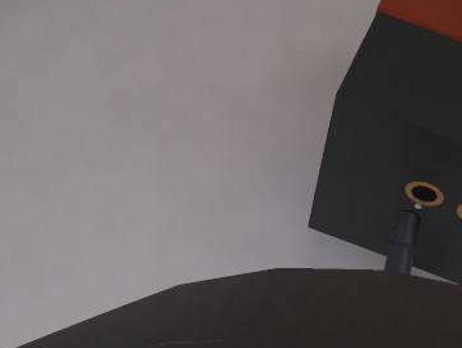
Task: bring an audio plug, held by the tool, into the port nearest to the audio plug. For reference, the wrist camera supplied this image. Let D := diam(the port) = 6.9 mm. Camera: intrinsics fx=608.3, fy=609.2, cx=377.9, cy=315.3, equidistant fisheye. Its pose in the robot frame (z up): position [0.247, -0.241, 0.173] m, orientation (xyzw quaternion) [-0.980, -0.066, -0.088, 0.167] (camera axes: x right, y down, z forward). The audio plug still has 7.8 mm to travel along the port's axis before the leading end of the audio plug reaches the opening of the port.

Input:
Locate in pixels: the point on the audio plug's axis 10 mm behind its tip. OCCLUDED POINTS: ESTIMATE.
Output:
(401, 250)
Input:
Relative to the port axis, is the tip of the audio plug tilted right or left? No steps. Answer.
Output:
left
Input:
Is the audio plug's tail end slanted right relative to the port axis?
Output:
yes
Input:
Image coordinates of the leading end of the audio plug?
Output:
(409, 213)
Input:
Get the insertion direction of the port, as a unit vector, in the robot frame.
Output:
[0.20, 0.98, 0.00]
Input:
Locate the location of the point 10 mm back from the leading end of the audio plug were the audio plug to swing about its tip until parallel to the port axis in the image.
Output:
(397, 247)
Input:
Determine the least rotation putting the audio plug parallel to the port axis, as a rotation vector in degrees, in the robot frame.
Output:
[-6, 1, -7]
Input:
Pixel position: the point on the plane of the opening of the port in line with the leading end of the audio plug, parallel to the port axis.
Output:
(417, 188)
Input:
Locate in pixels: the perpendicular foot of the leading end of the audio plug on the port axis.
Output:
(416, 218)
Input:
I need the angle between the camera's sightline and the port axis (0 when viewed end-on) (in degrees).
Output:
57
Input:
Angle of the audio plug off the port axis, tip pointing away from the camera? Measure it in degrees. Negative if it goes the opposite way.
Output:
-7
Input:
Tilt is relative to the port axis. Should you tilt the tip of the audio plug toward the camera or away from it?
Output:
away
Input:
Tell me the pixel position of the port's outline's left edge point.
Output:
(411, 189)
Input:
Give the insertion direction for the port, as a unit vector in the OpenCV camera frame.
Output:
[0.30, -0.88, 0.36]
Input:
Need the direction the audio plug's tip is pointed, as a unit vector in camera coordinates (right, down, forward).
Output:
[0.21, -0.95, 0.25]
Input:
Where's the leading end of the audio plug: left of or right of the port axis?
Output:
left
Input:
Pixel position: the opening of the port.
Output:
(424, 193)
